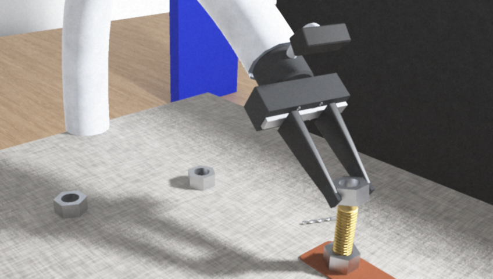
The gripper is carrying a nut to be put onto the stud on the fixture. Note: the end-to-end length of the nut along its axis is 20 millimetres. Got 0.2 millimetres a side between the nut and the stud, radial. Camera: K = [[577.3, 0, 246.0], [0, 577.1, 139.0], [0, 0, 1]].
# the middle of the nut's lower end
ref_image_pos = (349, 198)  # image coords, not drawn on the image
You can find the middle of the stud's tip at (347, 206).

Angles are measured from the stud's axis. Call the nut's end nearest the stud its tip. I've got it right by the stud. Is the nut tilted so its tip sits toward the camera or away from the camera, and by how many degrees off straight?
Tip toward the camera, 4°
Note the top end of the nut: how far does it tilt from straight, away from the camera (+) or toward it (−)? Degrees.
4°
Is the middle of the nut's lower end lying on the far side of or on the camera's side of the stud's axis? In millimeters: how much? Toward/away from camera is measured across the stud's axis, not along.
Can't tell exactly from this view: probably between 6 mm to the camera's side and 4 mm to the far side. I'd look again from closer, or from another side.
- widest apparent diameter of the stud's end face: 19 px
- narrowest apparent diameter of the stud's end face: 9 px
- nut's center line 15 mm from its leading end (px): (349, 187)
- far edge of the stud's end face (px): (348, 202)
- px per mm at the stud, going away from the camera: 0.4
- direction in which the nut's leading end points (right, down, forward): [0.07, 0.95, 0.31]
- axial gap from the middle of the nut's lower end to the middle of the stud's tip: 10 mm
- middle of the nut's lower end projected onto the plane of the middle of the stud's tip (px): (348, 206)
